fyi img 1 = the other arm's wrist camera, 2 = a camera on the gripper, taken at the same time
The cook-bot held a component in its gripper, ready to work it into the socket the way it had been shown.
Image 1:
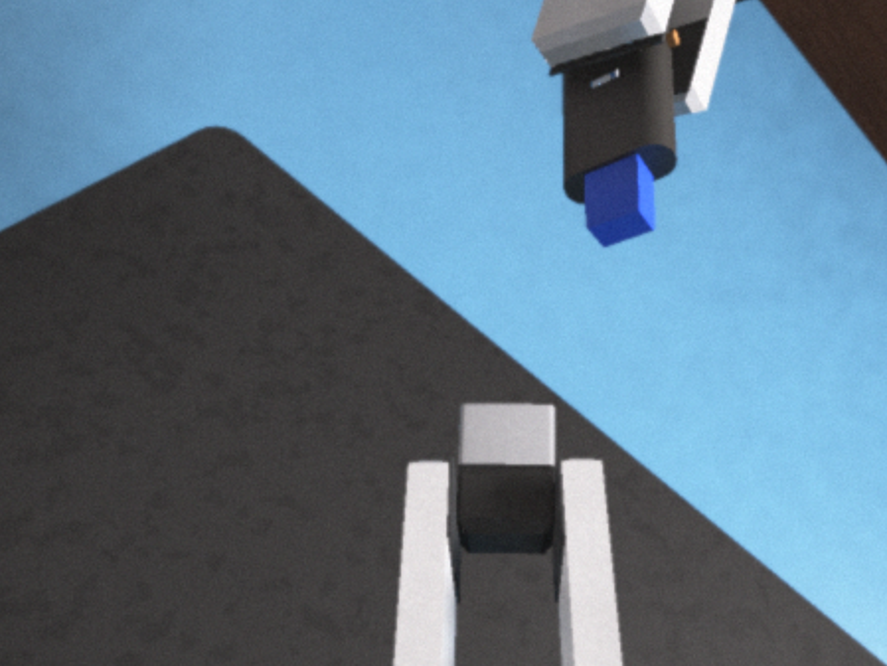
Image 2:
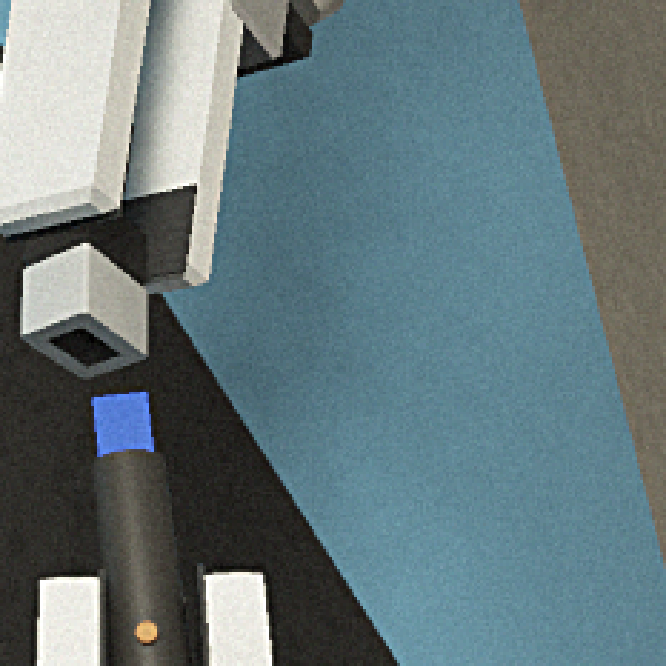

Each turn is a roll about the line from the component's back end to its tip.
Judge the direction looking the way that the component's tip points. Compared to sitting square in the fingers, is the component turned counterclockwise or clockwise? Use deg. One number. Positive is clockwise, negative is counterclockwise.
-2
